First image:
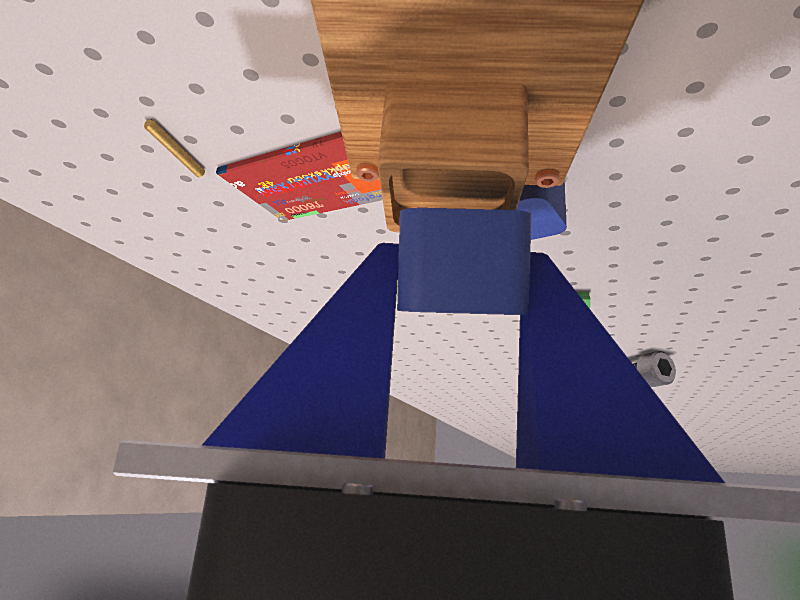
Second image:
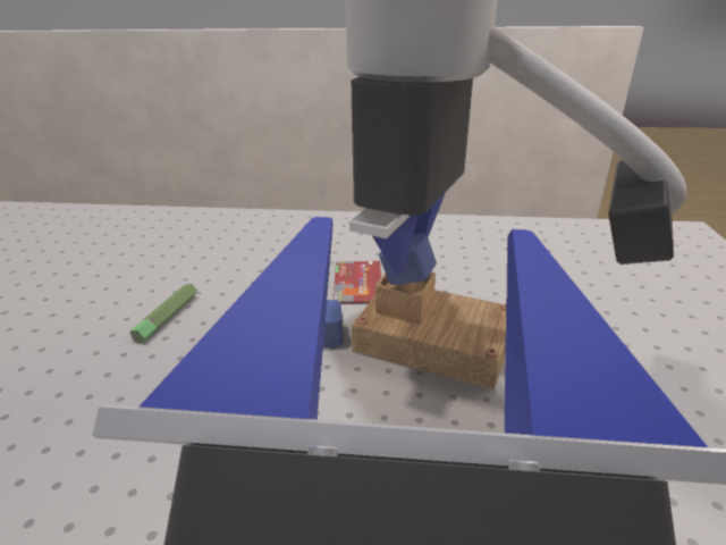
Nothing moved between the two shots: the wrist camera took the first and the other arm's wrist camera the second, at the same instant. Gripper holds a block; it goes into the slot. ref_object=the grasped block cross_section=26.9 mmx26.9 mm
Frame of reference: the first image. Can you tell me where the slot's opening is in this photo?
(449, 203)
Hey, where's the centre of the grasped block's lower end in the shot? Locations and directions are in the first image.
(461, 218)
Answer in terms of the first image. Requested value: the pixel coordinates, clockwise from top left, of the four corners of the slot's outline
(387, 167), (519, 171), (501, 233), (394, 229)
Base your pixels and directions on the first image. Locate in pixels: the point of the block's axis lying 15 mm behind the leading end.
(459, 286)
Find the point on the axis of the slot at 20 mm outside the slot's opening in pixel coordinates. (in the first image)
(446, 282)
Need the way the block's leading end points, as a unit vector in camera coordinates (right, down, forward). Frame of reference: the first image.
[0.03, -1.00, -0.02]
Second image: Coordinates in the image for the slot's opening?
(406, 278)
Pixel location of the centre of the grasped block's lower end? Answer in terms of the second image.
(413, 273)
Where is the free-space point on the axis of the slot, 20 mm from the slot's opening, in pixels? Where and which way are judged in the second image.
(407, 251)
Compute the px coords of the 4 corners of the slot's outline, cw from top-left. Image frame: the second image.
(393, 265), (433, 273), (420, 293), (378, 284)
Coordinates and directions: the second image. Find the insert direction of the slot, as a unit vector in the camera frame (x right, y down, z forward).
[0.01, 0.87, 0.50]
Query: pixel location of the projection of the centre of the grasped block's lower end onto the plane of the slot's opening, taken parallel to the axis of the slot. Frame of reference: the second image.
(412, 282)
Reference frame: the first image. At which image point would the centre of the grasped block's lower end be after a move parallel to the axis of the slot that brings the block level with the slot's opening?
(462, 191)
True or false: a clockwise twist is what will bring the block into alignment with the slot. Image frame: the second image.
False
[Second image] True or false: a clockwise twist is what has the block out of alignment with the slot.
True
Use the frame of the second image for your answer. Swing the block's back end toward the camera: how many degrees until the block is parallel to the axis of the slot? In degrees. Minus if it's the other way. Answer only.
5.7
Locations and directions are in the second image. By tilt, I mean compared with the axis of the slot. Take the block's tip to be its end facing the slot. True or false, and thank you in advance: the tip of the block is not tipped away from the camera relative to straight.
True
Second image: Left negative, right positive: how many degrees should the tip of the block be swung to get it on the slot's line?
-20.3°
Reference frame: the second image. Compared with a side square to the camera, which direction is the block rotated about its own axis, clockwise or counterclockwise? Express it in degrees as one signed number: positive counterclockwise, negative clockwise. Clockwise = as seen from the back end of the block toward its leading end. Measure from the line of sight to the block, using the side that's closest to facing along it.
-30.2
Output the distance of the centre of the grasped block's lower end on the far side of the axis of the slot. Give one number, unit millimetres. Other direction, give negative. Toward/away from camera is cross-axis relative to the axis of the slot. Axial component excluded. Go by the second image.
-4.1
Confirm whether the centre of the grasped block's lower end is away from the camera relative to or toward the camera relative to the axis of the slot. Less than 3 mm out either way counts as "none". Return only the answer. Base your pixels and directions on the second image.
toward
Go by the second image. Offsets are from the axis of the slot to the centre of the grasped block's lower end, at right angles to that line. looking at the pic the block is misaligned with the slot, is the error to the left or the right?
to the right
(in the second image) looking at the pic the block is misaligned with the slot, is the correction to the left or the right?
to the left
